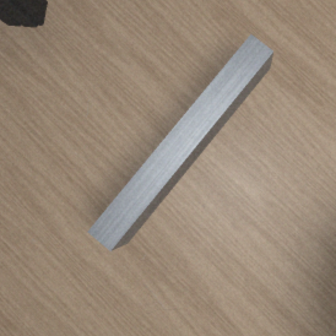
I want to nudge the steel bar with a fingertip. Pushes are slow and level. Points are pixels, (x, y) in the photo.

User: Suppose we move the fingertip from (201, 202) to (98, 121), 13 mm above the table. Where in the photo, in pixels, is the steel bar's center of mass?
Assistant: (187, 143)

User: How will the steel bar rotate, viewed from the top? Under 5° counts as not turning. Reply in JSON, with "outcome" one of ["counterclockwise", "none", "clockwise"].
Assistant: {"outcome": "clockwise"}
